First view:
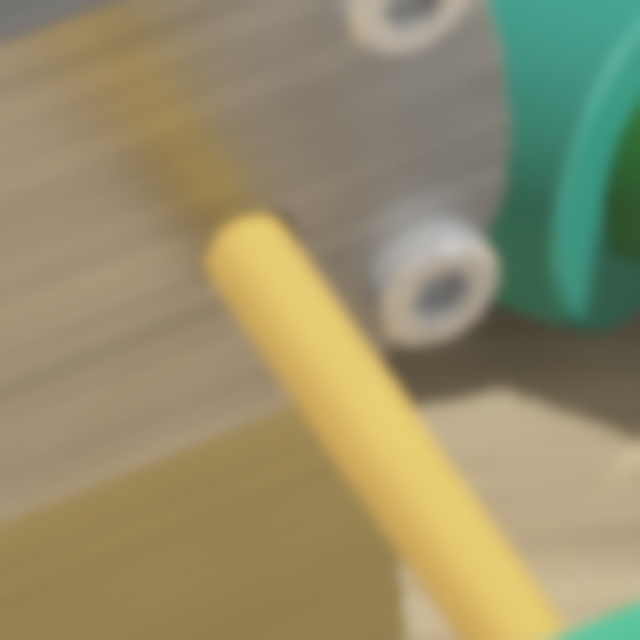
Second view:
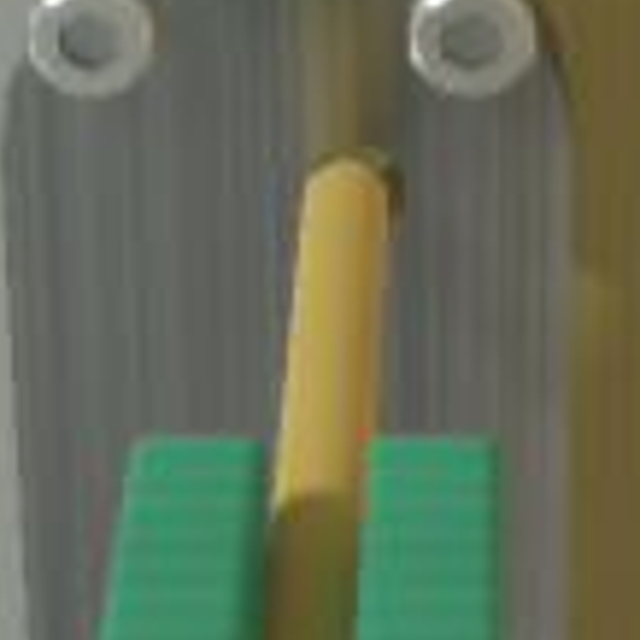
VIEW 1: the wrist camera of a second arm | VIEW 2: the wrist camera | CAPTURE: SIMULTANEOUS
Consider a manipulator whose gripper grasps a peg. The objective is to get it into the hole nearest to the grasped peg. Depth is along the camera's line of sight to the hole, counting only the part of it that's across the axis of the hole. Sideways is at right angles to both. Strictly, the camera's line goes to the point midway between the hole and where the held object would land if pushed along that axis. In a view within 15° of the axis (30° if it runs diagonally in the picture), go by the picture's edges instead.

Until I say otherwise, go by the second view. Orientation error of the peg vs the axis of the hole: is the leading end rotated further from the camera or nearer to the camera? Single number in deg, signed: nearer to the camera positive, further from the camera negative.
0
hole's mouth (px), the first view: [249, 251]
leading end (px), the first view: [242, 246]
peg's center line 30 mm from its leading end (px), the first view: [503, 620]
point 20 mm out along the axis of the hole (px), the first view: [419, 494]
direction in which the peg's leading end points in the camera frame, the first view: [-0.48, -0.50, 0.72]
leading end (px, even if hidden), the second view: [346, 196]
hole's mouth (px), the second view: [358, 188]
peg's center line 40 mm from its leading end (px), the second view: [317, 563]
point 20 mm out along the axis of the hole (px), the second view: [346, 354]
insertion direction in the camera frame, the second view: [0.00, -0.42, 0.91]
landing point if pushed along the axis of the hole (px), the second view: [346, 194]
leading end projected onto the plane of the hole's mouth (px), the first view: [241, 245]

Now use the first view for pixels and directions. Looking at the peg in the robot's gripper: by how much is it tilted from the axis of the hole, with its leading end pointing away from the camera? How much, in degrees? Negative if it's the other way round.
0

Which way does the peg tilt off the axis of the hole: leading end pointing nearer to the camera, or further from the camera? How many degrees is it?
0°
